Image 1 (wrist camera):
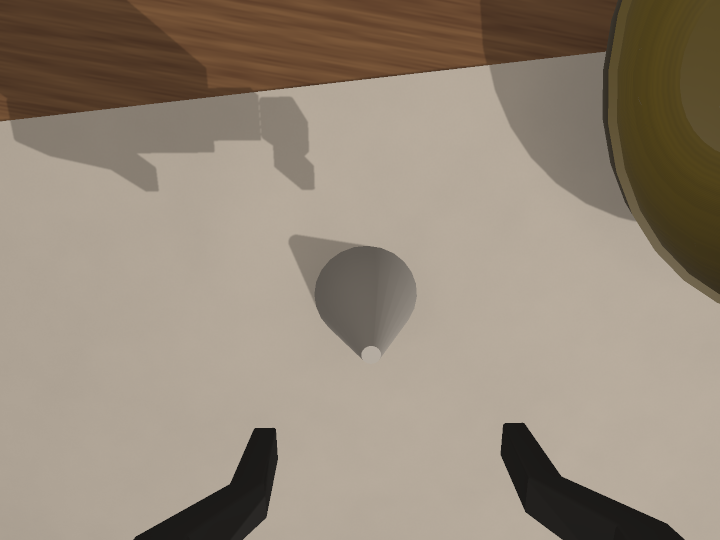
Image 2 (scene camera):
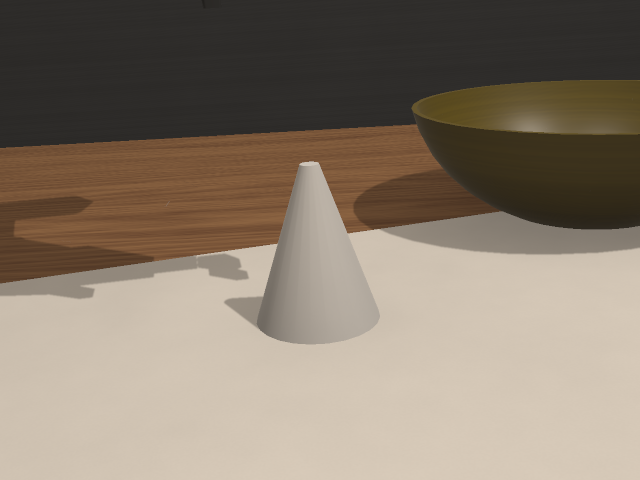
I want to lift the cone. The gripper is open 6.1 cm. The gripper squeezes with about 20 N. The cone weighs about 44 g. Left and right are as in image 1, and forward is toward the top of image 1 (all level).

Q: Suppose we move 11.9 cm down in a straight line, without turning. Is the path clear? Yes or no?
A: No
